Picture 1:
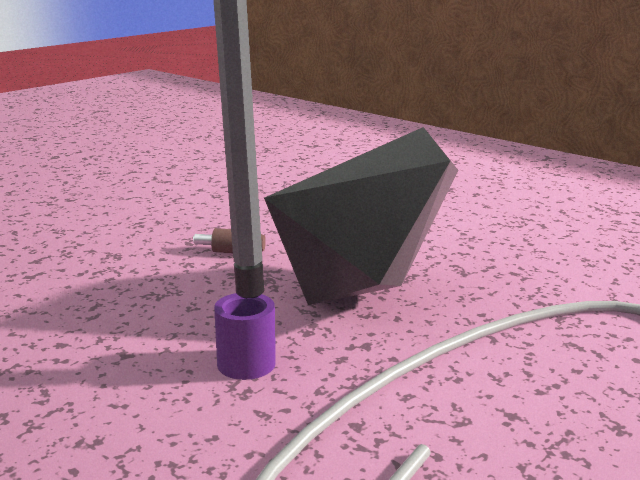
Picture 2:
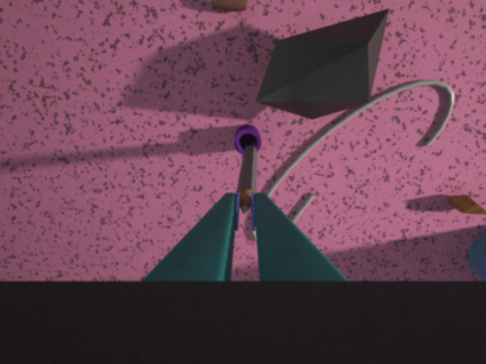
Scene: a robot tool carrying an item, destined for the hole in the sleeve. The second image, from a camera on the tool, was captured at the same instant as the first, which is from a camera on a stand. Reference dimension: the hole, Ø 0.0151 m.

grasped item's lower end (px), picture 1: (250, 293)
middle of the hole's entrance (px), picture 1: (244, 305)
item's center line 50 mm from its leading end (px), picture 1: (241, 163)
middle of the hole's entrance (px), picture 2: (247, 142)
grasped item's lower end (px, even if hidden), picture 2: (250, 148)
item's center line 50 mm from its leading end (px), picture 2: (249, 164)
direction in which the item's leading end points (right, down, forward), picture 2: [0.04, -0.30, 0.95]
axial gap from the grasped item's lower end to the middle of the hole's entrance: 6.7 mm
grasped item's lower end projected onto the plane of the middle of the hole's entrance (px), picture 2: (250, 146)
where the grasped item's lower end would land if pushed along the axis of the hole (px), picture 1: (250, 309)
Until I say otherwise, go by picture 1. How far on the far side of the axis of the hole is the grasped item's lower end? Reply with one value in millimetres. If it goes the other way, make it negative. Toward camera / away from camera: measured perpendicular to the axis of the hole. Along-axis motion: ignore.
-3.3
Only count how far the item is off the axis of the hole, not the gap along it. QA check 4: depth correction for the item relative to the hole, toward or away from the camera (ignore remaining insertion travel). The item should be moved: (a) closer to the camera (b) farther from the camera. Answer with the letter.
b
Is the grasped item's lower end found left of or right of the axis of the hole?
right
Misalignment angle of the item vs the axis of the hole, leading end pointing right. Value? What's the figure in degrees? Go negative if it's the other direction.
2.0
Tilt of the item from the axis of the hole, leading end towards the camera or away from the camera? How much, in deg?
towards, 1.1°
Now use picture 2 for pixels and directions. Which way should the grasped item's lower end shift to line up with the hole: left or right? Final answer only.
left
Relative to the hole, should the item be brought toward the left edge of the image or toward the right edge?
It should be brought toward the left edge.
